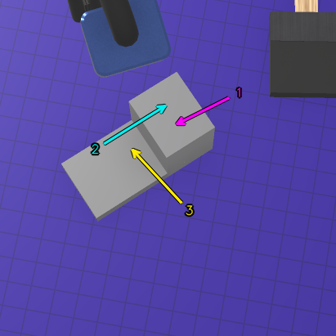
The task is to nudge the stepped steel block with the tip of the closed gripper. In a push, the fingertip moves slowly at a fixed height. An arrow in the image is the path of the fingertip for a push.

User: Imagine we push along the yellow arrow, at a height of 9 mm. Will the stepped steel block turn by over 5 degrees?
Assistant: Yes.
